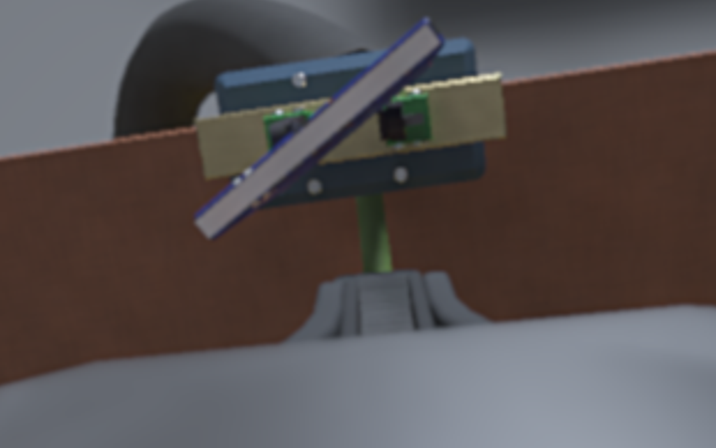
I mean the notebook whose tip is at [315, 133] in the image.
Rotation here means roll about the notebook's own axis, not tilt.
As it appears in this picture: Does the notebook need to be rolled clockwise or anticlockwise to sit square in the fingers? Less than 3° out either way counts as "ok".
Clockwise
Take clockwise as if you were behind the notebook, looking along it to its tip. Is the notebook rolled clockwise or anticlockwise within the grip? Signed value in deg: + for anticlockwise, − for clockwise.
-31.1
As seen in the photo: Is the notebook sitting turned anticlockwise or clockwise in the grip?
Anticlockwise
